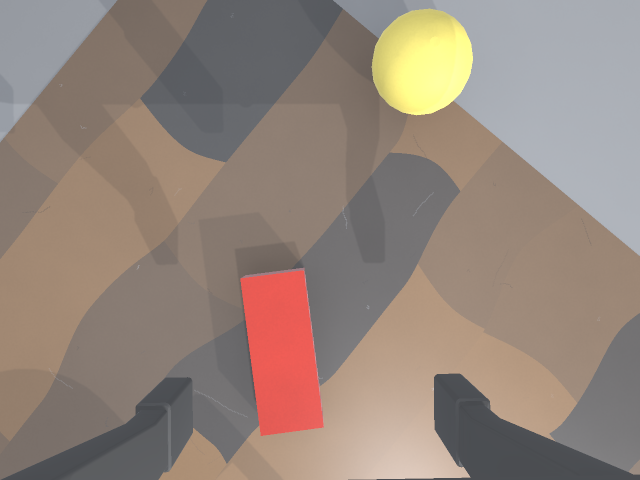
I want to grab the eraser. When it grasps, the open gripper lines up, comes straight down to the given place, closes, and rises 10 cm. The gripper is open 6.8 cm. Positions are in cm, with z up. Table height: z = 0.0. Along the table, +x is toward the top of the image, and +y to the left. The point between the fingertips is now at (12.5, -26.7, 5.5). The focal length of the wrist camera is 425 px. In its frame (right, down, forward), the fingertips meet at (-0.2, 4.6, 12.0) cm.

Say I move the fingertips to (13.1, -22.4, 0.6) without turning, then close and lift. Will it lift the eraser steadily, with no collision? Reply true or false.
false

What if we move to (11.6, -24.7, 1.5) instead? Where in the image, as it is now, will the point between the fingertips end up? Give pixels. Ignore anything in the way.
(259, 386)

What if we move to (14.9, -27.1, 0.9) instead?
(321, 297)

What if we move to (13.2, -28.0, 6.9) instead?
(365, 399)
